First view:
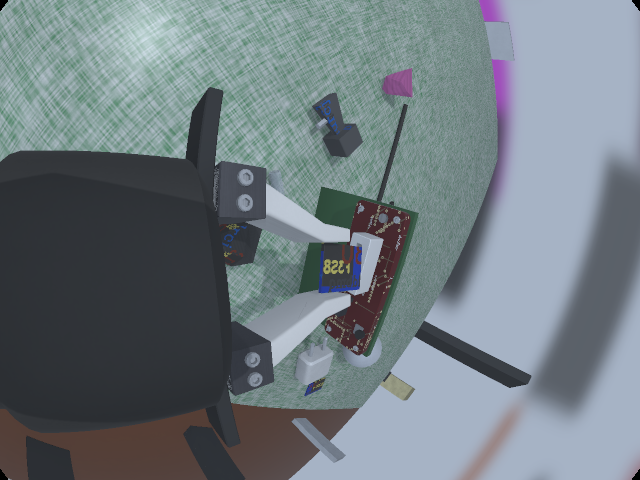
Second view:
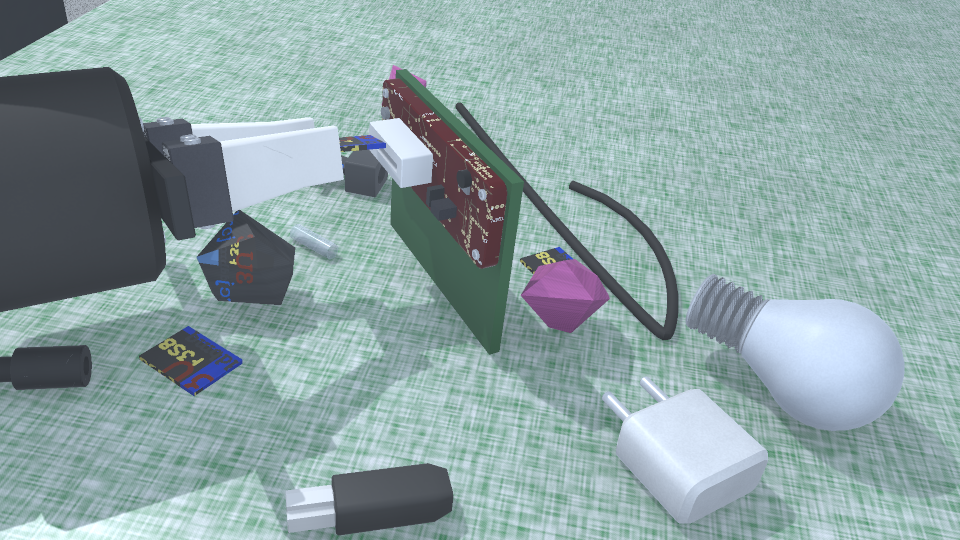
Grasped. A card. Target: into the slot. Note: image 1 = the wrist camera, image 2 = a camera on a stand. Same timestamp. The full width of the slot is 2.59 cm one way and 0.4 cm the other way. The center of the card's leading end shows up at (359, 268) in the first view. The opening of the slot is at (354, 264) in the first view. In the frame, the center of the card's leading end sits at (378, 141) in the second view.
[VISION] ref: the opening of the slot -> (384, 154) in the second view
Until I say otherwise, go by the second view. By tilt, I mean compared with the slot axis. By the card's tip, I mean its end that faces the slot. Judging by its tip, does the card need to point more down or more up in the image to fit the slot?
up
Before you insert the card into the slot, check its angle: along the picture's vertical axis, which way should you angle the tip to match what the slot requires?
Up
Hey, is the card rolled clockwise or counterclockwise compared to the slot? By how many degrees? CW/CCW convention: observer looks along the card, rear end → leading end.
19° counterclockwise
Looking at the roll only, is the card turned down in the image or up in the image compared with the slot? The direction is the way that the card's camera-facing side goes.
up
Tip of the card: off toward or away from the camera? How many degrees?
Toward, 6°
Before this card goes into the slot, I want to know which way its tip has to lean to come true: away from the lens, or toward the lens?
Away from the lens
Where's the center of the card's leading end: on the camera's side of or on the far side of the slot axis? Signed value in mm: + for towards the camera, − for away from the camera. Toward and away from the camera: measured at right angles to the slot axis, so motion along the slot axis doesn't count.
+2.7
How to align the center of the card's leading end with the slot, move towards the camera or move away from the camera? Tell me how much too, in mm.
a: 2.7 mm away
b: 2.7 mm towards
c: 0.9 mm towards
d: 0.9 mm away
a
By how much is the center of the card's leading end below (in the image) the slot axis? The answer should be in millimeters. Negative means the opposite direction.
-5.7
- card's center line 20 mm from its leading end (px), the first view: (337, 267)
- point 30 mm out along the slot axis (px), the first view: (317, 269)
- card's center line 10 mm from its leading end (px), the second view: (354, 143)
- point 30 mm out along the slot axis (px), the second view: (315, 165)
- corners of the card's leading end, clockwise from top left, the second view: (370, 134), (385, 142), (386, 148), (371, 139)
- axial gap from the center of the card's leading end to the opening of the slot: 2.8 mm
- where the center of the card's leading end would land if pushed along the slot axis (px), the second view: (384, 140)
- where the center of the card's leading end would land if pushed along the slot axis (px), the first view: (362, 267)
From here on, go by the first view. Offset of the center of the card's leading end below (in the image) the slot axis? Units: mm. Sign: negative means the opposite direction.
+2.7
